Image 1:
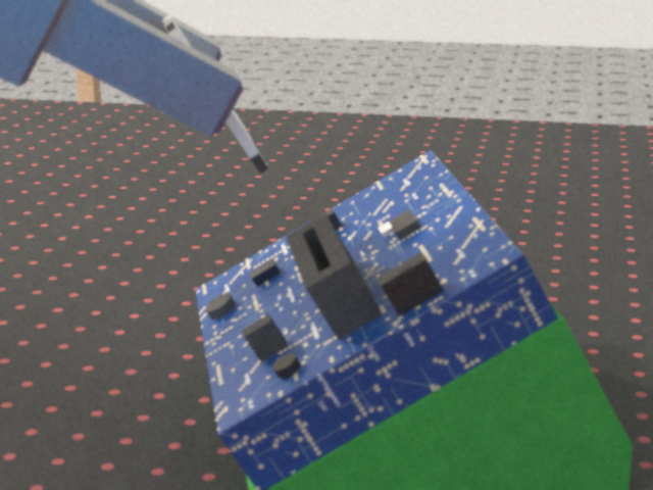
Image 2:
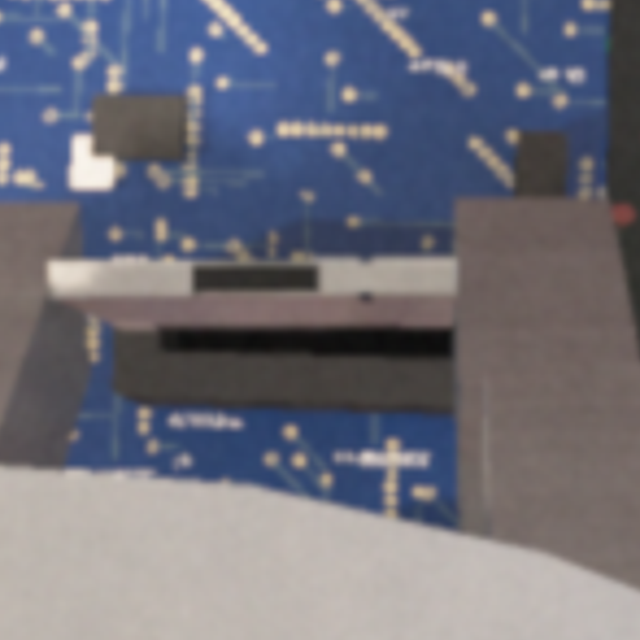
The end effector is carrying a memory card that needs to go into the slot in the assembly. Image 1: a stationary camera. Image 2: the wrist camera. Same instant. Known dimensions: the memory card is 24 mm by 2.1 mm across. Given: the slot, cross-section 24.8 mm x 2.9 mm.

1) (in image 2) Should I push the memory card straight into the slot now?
Not yet. Twist the memory card 2° clockwise, as seen from its rear end. Then push it straight in.

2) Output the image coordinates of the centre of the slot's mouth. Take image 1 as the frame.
(316, 248)

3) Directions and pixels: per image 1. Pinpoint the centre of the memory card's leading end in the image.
(256, 155)

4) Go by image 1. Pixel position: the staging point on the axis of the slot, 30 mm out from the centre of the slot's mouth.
(245, 133)

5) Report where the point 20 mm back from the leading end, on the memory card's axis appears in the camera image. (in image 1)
(203, 76)

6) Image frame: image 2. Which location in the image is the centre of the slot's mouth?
(308, 338)

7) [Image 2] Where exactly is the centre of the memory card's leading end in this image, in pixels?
(286, 313)

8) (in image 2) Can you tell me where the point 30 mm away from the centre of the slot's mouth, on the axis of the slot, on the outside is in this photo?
(279, 300)

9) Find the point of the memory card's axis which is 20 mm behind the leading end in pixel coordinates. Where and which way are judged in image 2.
(266, 293)

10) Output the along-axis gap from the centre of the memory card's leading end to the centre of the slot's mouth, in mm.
24.8

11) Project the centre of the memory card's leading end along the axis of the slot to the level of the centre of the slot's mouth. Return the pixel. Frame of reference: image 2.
(309, 342)

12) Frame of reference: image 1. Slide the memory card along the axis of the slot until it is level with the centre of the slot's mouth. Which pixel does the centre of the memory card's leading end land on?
(314, 249)
